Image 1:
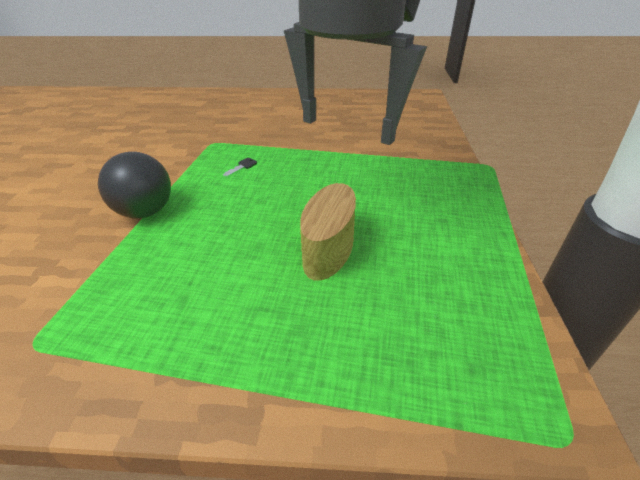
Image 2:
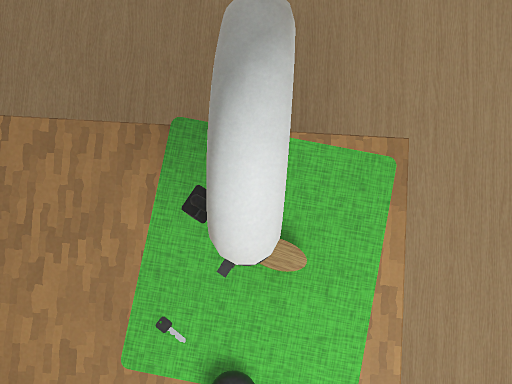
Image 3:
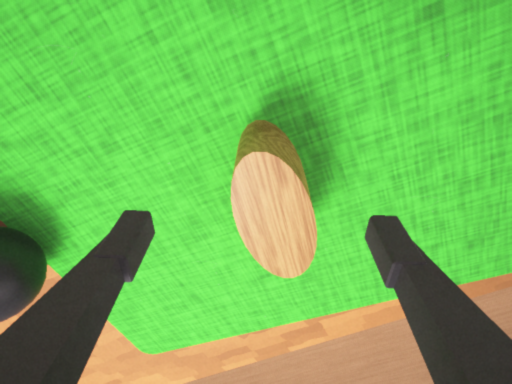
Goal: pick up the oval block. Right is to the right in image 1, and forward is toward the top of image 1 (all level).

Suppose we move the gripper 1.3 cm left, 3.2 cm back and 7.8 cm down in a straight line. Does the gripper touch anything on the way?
No.
